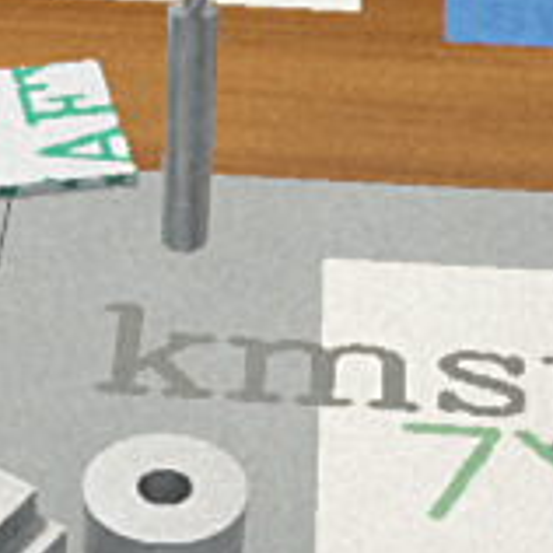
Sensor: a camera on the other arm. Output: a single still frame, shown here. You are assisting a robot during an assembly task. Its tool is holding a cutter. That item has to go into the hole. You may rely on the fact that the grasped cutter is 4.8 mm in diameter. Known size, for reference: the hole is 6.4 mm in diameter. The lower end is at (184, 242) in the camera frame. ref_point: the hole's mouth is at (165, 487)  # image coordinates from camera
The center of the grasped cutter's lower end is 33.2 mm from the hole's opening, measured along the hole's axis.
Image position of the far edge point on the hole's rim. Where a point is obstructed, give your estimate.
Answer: (165, 468)
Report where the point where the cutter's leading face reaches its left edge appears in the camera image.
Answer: (165, 242)
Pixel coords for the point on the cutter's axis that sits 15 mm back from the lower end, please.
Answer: (189, 118)
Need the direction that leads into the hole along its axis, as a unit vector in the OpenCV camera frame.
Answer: [0.02, 0.76, 0.66]
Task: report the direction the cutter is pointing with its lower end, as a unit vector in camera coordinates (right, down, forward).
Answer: [0.02, 0.76, 0.66]
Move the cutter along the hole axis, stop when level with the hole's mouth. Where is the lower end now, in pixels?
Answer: (174, 484)
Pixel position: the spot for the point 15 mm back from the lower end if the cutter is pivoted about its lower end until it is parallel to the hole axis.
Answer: (189, 118)
